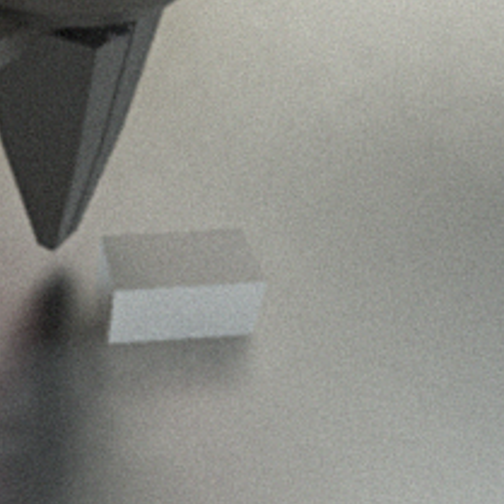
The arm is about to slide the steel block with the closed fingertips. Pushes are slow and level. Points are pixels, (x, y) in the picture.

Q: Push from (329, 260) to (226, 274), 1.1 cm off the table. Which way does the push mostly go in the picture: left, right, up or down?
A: left

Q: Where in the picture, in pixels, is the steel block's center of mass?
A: (176, 284)

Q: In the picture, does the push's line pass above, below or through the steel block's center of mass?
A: Through it

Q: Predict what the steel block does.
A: It slides along with almost no turn.
